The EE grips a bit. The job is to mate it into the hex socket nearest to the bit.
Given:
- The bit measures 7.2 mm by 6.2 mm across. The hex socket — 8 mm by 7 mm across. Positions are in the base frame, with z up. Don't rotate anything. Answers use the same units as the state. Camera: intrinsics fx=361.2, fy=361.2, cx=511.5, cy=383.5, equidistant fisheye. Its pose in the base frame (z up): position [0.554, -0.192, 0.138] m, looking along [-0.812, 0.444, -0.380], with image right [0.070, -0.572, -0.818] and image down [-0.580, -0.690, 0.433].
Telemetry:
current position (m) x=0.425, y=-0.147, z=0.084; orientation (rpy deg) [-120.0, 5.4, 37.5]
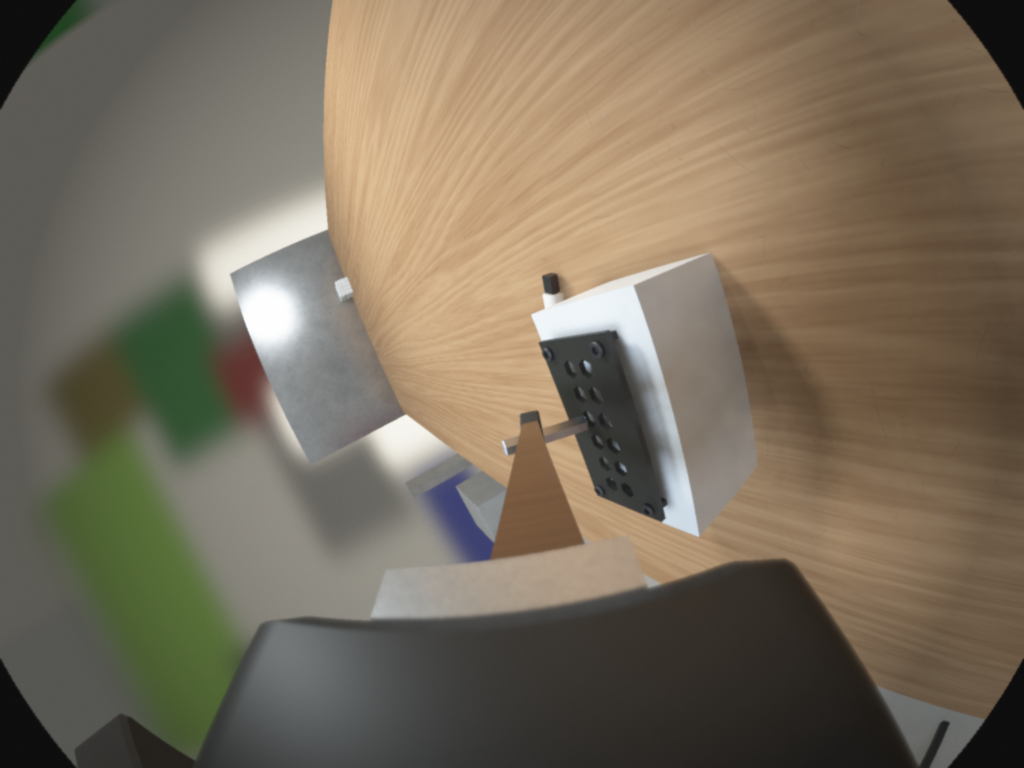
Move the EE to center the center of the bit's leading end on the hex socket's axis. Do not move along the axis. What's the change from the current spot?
x=0.001, y=0.000, z=0.000
